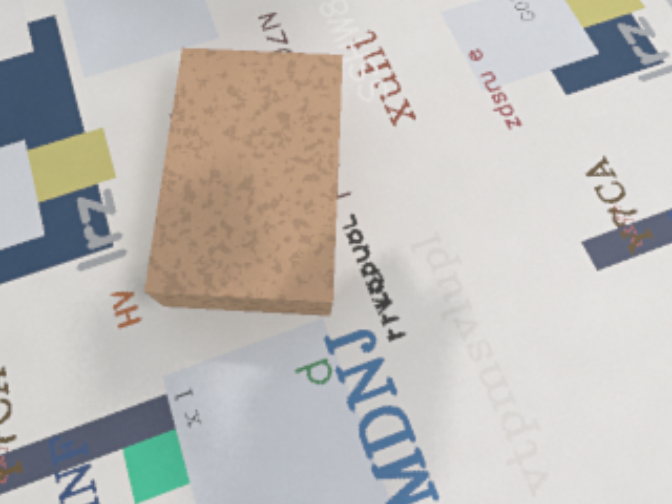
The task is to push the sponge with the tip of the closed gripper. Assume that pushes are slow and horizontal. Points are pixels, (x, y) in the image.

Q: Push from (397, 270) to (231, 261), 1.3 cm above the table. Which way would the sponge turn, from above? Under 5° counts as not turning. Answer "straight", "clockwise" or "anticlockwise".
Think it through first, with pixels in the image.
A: In the image, it goes mostly left.
The center of mass is at (254, 178).
The push's line passes below the center of mass.
Pushing left, below the center of mass, turns it clockwise.
Answer: clockwise
